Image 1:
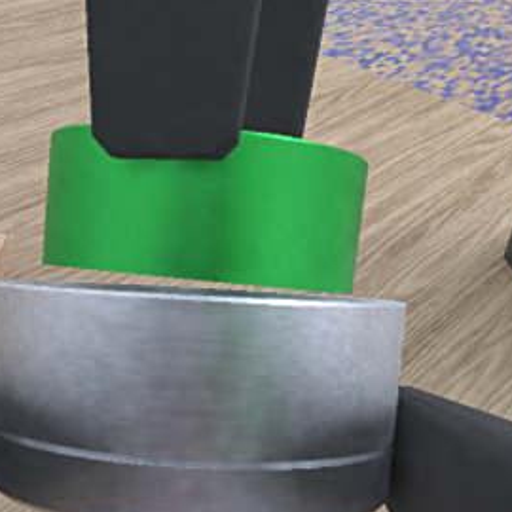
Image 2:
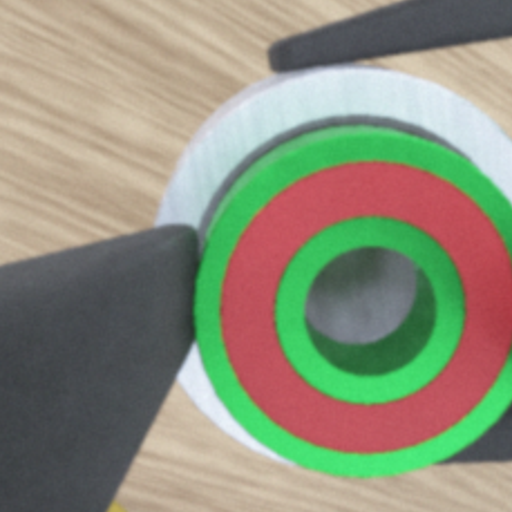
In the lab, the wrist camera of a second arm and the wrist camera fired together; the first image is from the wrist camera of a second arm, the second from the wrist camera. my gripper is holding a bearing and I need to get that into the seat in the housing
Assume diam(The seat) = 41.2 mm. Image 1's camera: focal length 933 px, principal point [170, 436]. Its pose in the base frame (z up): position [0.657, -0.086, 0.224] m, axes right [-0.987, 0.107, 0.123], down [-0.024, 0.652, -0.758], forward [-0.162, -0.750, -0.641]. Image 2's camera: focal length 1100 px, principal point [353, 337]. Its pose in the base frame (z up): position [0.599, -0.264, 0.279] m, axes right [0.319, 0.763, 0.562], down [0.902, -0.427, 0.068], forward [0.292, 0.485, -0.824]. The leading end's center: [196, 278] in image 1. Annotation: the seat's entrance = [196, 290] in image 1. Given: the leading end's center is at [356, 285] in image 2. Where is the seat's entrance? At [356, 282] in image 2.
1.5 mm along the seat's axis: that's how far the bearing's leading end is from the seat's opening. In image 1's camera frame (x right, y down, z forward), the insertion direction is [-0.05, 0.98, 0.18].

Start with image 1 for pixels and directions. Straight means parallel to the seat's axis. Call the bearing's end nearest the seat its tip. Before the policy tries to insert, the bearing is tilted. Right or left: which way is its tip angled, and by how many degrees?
Left, 2 degrees

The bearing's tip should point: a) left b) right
b
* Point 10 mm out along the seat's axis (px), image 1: [200, 213]
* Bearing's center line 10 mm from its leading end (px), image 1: [204, 201]
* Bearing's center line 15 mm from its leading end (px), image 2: [369, 309]
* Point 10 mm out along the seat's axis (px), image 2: [364, 300]
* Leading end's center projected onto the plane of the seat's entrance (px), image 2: [355, 282]
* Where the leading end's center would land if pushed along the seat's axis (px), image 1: [196, 290]

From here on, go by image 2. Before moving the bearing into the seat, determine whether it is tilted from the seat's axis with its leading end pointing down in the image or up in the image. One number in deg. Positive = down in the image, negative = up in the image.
2
